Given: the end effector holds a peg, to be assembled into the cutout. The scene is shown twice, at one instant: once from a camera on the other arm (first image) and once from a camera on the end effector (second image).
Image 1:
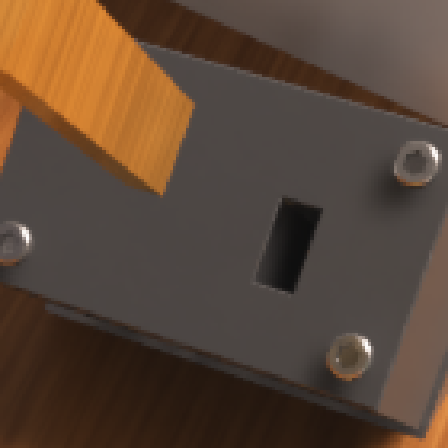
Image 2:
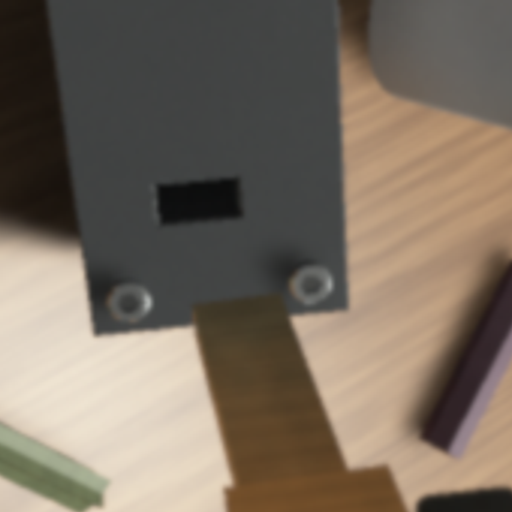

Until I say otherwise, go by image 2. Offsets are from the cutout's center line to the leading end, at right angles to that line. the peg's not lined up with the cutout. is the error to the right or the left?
to the right

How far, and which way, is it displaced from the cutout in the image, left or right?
1.9 mm right

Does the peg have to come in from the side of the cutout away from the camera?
No

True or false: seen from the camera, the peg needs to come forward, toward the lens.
False

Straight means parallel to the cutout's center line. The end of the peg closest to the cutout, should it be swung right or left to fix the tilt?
It should be swung right.

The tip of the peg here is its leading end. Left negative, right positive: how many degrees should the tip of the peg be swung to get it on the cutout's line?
2°
